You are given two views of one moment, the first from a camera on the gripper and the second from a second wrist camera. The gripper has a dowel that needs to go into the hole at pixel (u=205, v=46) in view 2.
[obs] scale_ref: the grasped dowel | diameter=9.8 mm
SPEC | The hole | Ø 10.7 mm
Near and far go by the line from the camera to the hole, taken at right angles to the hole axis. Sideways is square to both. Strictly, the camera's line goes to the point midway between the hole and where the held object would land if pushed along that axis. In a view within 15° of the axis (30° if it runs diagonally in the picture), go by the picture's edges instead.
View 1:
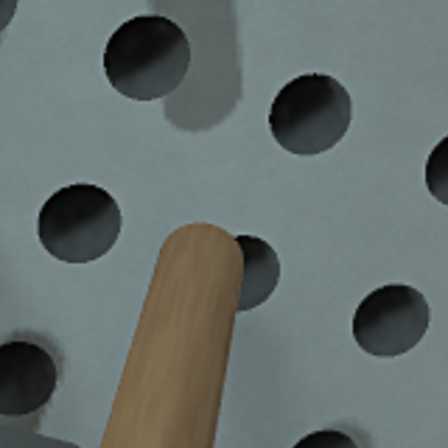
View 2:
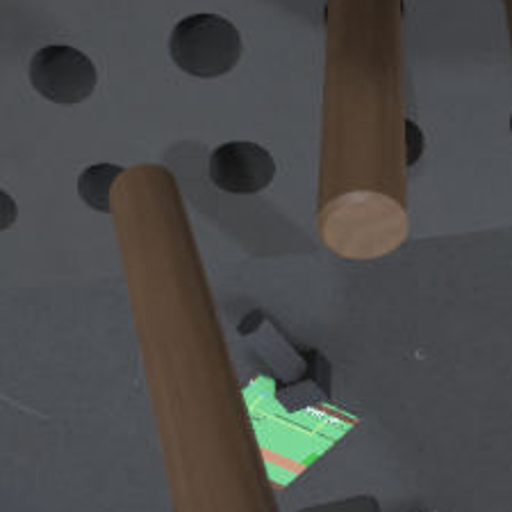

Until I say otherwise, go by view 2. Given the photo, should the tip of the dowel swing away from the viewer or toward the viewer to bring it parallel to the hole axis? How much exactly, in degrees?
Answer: toward, 10°
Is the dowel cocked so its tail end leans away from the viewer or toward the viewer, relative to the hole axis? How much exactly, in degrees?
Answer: toward, 10°
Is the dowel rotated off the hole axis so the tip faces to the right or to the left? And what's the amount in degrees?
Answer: left, 15°
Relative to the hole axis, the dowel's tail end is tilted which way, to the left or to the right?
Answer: right
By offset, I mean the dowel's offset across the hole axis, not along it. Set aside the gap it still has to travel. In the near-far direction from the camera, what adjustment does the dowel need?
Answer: Move it nearer the camera.
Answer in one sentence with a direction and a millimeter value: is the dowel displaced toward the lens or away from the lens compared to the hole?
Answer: It is displaced 9.9 mm away from the lens.
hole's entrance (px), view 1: (79, 223)
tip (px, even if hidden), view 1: (201, 261)
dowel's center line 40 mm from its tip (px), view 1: (169, 397)
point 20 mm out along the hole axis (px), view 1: (108, 287)
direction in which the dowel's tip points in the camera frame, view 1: [0.12, -0.36, 0.93]
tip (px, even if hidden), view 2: (143, 191)
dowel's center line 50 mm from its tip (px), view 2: (210, 453)
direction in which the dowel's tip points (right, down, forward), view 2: [-0.09, -0.62, 0.78]
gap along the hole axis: 22.5 mm
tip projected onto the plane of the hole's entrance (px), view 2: (164, 96)
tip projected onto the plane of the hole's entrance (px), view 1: (160, 192)
